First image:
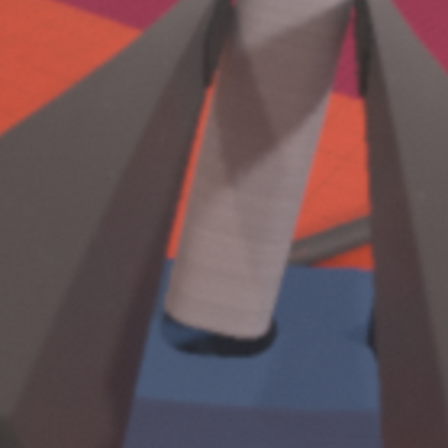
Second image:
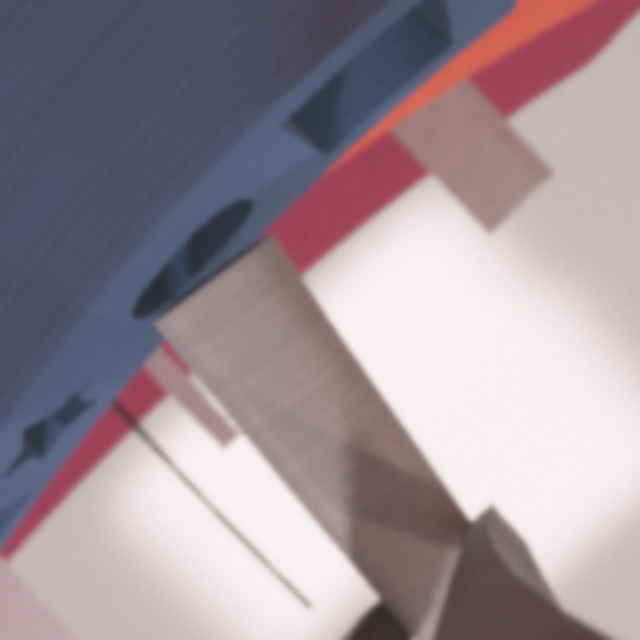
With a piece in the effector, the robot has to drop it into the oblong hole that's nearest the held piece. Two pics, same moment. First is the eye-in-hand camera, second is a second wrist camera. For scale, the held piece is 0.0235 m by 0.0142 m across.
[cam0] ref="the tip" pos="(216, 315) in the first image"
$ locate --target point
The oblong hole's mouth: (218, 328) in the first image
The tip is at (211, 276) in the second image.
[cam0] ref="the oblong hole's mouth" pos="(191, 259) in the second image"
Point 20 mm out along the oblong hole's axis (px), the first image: (216, 265)
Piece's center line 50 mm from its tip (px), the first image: (267, 107)
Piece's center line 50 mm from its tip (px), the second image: (380, 502)
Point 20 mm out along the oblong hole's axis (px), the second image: (274, 348)
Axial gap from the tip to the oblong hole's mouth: 4.4 mm
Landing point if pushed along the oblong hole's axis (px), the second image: (193, 257)
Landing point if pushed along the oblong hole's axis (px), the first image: (217, 327)
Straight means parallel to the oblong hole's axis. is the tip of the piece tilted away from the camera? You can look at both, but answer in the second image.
no
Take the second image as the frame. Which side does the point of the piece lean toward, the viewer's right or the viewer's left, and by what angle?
The viewer's right, 6°
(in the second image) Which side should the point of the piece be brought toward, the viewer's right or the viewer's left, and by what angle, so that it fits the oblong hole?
The viewer's left, 6°
